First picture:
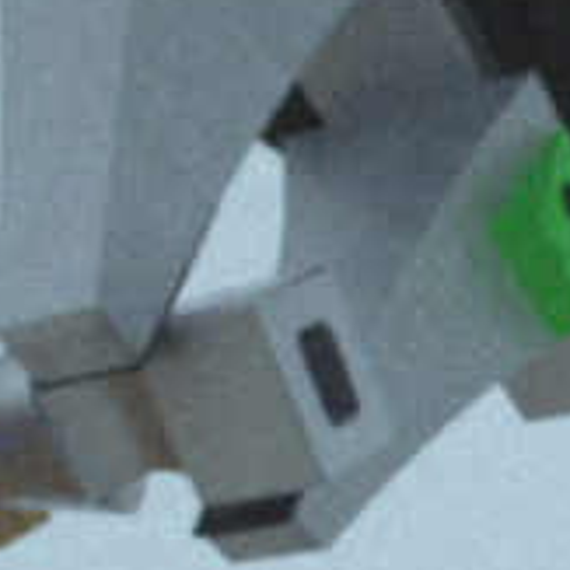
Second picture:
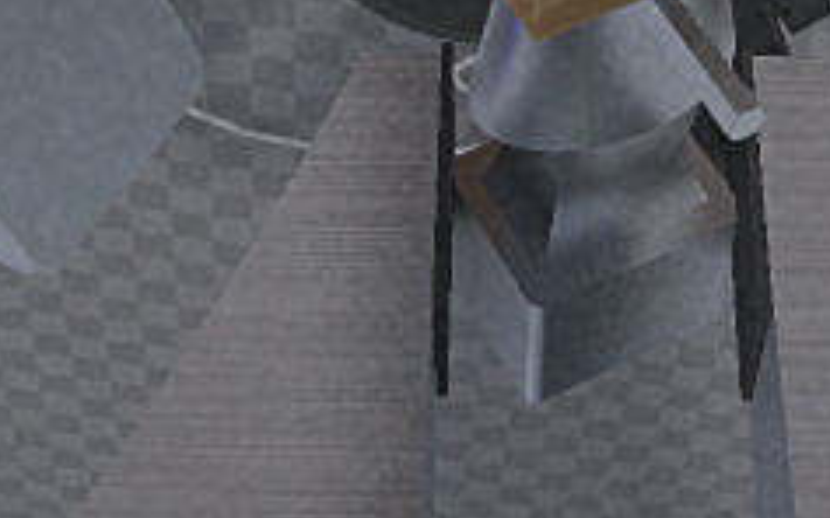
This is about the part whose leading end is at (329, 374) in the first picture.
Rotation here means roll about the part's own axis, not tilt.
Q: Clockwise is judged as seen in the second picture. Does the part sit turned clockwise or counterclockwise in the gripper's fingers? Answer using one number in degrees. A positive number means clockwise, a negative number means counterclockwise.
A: -28.3
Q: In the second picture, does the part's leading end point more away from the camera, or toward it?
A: away
